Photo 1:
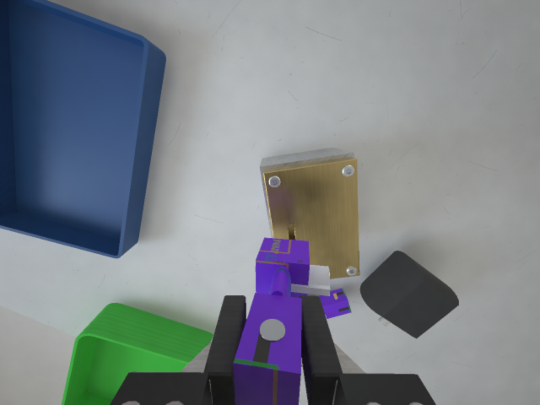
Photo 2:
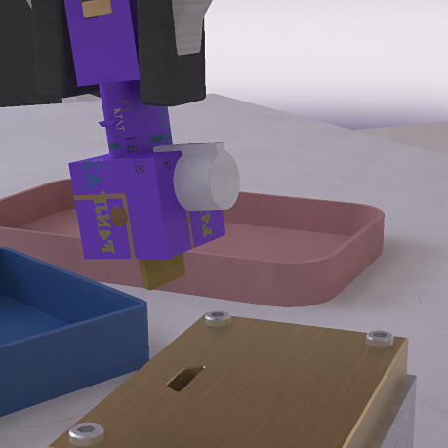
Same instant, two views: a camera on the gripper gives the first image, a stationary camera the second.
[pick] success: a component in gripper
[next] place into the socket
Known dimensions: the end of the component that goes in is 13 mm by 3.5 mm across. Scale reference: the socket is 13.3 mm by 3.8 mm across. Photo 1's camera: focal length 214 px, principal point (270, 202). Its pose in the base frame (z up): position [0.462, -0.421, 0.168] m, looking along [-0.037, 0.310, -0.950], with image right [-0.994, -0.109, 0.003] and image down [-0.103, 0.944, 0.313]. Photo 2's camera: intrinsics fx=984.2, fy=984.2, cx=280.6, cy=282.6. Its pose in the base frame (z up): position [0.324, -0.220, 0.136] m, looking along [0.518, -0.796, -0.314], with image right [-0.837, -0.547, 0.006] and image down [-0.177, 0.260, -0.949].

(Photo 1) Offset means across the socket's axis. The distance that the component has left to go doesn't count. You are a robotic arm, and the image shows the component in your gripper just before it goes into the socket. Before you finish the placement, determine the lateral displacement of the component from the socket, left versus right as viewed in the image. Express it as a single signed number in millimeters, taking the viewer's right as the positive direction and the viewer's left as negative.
-5 mm

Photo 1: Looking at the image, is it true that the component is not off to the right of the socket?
Yes

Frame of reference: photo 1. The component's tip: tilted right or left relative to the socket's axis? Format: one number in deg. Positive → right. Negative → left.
8

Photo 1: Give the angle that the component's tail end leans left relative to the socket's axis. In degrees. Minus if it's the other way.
8

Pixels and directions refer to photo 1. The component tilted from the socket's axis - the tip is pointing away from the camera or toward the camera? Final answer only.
away

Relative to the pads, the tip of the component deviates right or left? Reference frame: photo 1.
right

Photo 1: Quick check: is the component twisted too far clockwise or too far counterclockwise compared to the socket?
clockwise

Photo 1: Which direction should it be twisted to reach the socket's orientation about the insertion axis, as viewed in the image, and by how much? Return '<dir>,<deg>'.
counterclockwise,9
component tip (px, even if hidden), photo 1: (286, 251)
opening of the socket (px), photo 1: (291, 233)
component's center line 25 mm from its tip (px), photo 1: (281, 283)
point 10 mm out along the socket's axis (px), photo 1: (293, 241)
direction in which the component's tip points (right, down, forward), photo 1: [0.14, -0.29, 0.95]
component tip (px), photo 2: (161, 282)
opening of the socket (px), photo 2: (183, 377)
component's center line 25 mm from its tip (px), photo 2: (143, 159)
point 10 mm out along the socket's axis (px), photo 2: (182, 332)
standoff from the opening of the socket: 20 mm
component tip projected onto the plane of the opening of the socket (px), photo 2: (164, 373)
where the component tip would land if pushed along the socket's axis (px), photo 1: (283, 233)

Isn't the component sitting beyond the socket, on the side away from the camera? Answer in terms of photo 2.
Yes

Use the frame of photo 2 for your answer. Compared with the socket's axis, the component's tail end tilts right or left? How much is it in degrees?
6° left

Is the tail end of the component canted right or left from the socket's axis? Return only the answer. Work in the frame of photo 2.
left
